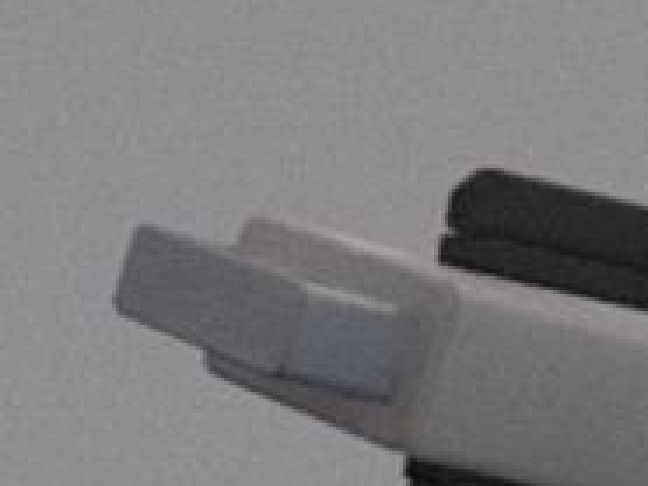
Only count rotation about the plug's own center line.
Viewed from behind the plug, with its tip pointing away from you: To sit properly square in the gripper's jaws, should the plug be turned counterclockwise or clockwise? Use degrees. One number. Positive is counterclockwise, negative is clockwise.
-10
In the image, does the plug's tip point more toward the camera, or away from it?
toward
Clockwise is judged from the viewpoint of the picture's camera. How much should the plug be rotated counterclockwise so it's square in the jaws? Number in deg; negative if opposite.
10
